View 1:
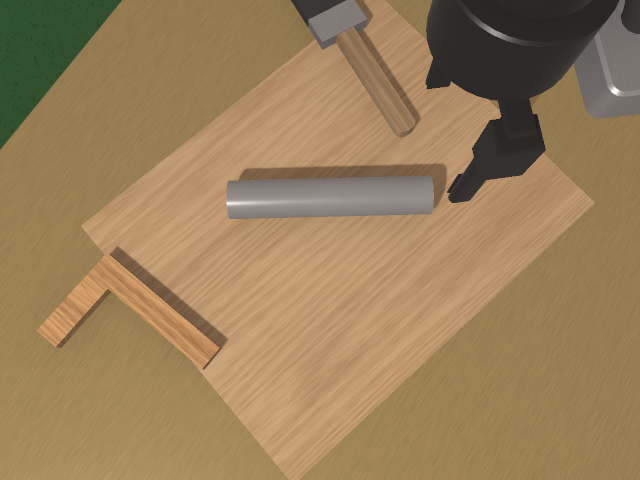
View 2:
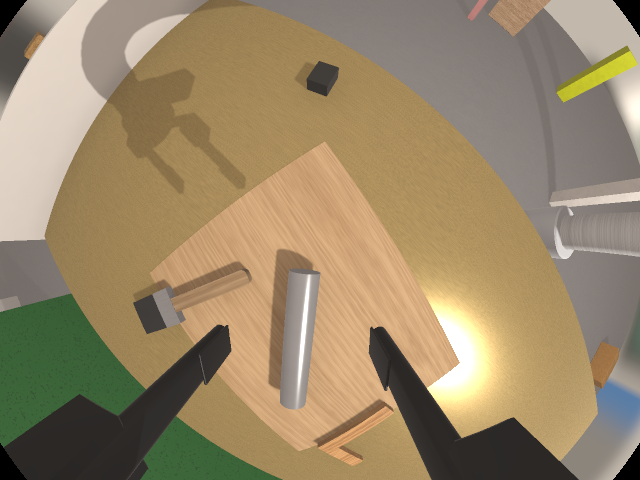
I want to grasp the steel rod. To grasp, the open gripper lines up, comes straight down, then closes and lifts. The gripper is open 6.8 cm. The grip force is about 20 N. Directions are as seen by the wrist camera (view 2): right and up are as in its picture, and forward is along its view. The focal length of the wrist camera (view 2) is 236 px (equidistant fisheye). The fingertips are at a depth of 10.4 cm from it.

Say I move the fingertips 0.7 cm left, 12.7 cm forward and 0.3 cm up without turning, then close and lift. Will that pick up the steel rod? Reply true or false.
false

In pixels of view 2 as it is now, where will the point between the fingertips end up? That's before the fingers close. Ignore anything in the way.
(302, 285)

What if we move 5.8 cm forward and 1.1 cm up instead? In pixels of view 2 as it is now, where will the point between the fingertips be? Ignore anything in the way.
(305, 293)

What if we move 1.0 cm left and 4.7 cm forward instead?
(290, 312)

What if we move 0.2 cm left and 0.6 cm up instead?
(293, 330)

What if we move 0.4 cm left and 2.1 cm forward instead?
(293, 326)
